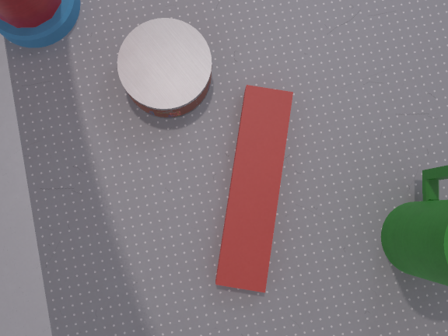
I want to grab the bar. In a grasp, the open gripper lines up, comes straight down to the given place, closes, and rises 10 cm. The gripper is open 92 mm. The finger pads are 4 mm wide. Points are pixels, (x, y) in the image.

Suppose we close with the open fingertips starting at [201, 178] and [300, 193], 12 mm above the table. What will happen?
It's held firmly, and lifts cleanly.
